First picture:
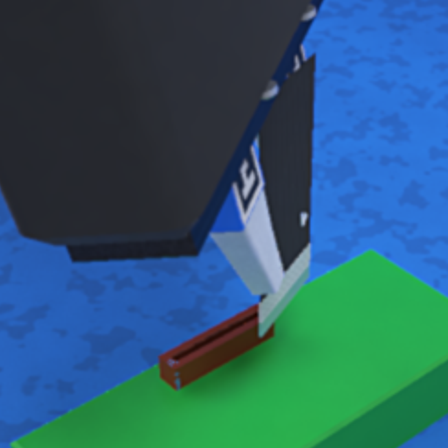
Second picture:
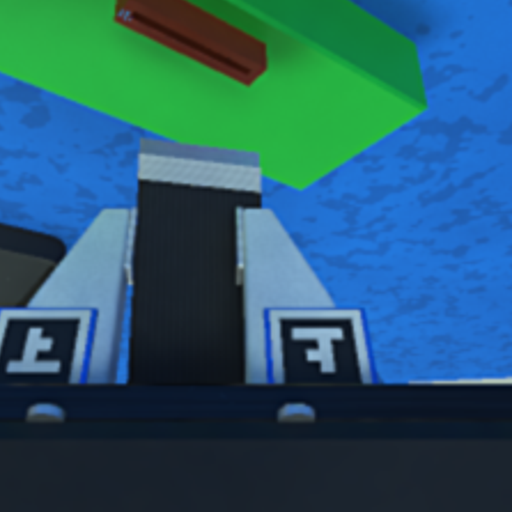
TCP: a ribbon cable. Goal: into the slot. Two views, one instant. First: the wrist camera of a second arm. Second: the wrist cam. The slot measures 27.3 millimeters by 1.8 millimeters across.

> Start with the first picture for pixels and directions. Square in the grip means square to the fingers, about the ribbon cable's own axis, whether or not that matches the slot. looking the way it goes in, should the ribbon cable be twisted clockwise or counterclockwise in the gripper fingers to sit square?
counterclockwise

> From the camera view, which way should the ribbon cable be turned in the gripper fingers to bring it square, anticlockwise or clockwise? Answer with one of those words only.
anticlockwise

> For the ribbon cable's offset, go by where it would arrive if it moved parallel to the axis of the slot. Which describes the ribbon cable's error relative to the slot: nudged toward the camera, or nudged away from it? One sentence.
It's nudged toward the camera.

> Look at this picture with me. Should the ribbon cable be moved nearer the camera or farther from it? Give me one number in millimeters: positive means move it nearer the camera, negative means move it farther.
-3.5 mm

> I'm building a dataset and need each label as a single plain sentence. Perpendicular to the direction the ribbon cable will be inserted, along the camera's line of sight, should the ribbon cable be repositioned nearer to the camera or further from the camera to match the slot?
It should be repositioned further from the camera.

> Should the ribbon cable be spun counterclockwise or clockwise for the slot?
Clockwise

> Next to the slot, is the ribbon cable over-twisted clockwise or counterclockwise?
counterclockwise

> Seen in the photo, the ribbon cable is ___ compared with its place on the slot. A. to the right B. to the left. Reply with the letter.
A

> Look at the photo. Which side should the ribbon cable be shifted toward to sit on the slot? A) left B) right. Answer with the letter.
A
